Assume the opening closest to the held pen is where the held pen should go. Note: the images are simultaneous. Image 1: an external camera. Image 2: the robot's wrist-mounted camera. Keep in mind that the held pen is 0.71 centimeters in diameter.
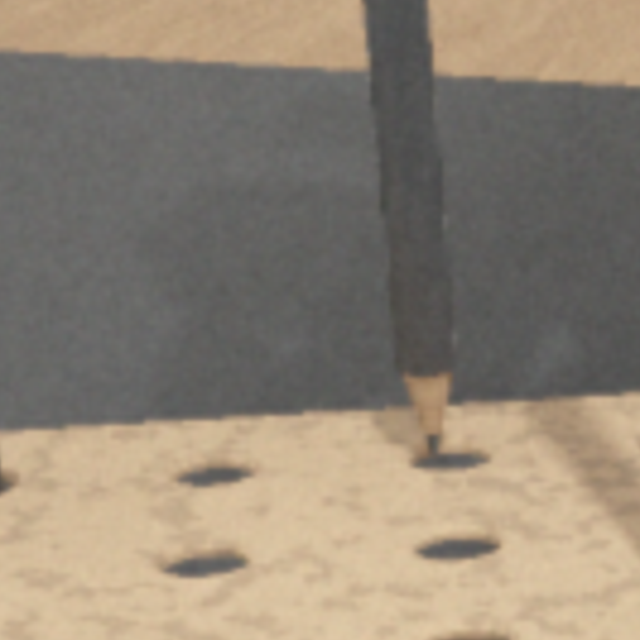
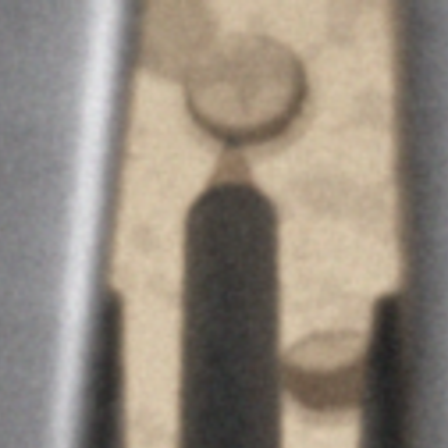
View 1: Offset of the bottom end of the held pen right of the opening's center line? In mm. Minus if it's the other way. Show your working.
Leading end at [434, 452], opening at [449, 454]
Gap along the axis ≈ 1.2 mm
Pushed straight in, it lands at [435, 462]
Its miss has a component of 15.1 px left
Scale that way ≈ 8.64 px/mm
Offset = 15.1 / 8.64 = 1.7 mm
So: -1.7
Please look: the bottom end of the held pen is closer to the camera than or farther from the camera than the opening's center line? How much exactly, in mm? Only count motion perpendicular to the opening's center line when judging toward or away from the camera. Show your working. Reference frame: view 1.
View 1: leading end at [434, 452], opening at [449, 454]
View 2: leading end at [231, 140], opening at [245, 97]
Let g be the gap along the axis, d the offset away from view 1's camera, and s the offset to the right in view 1
s ≈ -1.7 mm
In view 1 it looks 0.3 mm out along the axis: 0.94 g + 0.35 d = 0.3
In view 2 it looks 3.0 mm out along the axis: 0.52 g - 0.82 d - 0.24 s = 3.0
Solving: g = 1.2 mm, d = -2.4 mm
So: 2.4 mm closer
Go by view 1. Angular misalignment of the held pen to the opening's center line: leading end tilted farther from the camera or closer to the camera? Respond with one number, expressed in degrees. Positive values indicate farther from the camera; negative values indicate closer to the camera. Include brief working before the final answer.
If it were straight, the held pen would be seen about 70° from end-on
It's seen about 69° from end-on
Its rear end leans 70 - 69 = 1° closer to the camera, so its leading end points farther from the camera
So: 1
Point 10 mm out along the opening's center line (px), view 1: [442, 373]
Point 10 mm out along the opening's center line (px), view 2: [244, 175]
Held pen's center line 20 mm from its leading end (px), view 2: [230, 307]
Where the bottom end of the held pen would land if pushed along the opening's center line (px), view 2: [232, 131]
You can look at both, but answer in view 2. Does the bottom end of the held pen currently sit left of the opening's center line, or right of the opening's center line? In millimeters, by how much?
1.0 mm left
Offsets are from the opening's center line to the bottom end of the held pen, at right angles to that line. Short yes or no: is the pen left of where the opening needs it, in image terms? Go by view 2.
Yes
